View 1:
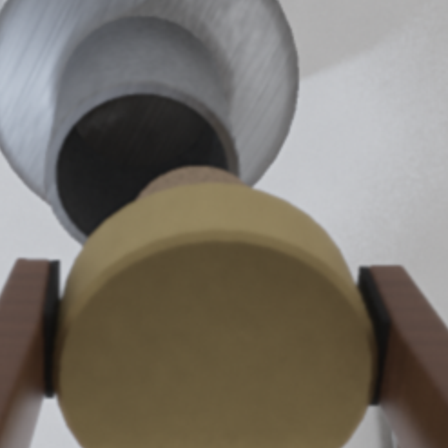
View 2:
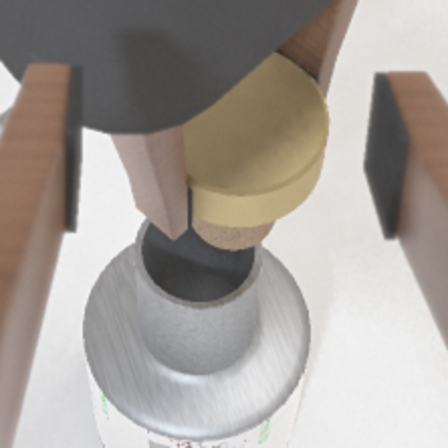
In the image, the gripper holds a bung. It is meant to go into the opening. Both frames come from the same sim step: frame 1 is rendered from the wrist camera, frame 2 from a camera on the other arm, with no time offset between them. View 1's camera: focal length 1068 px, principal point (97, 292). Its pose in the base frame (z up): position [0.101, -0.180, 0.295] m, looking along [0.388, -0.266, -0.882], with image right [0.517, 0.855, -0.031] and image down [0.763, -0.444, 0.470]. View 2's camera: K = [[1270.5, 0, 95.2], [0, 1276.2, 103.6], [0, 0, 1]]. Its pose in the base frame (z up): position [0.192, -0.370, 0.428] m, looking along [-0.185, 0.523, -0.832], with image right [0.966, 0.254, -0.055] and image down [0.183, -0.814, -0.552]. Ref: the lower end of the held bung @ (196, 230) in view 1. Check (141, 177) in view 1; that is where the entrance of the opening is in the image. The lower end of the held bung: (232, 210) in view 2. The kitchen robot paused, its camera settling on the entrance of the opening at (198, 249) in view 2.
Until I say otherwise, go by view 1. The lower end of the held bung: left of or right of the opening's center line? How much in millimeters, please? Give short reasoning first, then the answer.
Leading end at (196, 230), opening at (141, 177)
Gap along the axis ≈ 14.5 mm
Pushed straight in, it lands at (192, 196)
Its miss has a component of 49.1 px right
Scale that way ≈ 5.64 px/mm
Offset = 49.1 / 5.64 = 8.7 mm
Answer: right, 8.7 mm

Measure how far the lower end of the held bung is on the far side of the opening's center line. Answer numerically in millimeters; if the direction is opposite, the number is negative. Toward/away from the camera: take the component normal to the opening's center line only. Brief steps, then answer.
View 1: leading end at (196, 230), opening at (141, 177)
View 2: leading end at (232, 210), opening at (198, 249)
Let g be the gap along the axis, d the offset away from view 1's camera, and s the offset to the right in view 1
s ≈ 8.7 mm
In view 1 it looks 9.0 mm out along the axis: 0.37 g + 0.93 d - 0.06 s = 9.0
In view 2 it looks 10.5 mm out along the axis: 0.45 g - 0.53 d + 0.72 s = 10.5
Solving: g = 14.6 mm, d = 4.4 mm
Answer: 4.4
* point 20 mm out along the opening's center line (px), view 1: (142, 224)
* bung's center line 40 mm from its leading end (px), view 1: (211, 356)
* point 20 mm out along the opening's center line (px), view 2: (199, 214)
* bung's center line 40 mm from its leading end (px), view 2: (238, 129)
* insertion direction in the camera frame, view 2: [0.06, 0.55, 0.83]
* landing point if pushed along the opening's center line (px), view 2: (230, 236)
